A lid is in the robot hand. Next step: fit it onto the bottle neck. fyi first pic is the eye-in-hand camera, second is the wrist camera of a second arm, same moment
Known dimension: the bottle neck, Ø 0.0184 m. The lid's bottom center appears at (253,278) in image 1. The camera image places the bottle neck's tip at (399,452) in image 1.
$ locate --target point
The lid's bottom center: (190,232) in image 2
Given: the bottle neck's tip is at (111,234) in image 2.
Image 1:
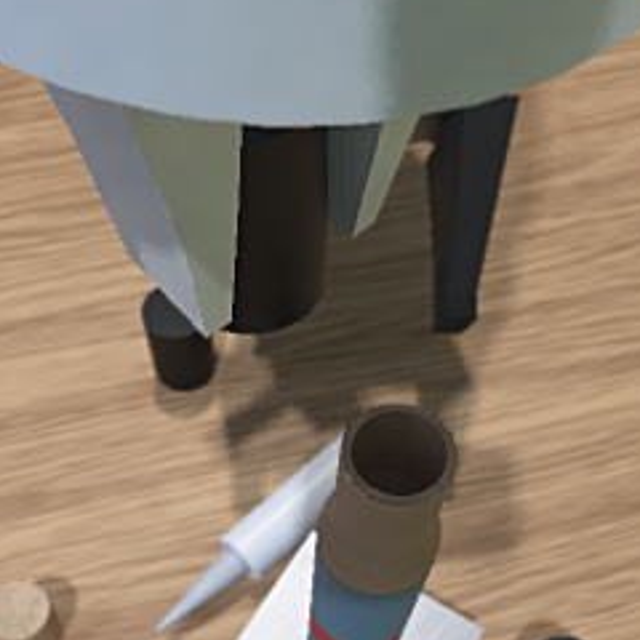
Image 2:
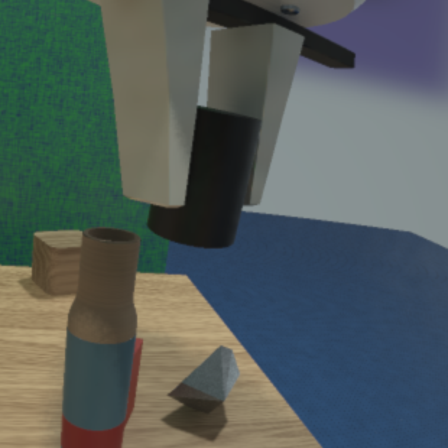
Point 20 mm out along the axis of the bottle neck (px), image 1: (418,376)
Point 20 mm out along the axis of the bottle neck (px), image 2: (119,171)
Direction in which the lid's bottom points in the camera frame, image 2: [-0.18, 0.91, 0.37]
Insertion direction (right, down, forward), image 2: [-0.13, 0.94, 0.32]
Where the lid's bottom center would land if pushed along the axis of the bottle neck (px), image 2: (184,269)
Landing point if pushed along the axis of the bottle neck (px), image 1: (255,320)
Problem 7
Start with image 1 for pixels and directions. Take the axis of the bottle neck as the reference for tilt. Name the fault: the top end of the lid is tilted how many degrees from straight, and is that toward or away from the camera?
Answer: 2.9 degrees away from the camera
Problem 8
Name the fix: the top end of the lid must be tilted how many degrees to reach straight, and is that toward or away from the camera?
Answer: 2.9 degrees toward the camera
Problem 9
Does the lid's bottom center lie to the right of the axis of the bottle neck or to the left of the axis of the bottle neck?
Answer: Left
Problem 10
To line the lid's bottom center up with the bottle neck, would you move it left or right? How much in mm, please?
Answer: Right, 24.6 mm
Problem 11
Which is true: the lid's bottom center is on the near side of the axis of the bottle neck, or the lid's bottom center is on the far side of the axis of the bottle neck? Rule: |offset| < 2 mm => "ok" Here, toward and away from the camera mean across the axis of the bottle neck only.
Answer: Far side
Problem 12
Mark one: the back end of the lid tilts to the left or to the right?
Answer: left
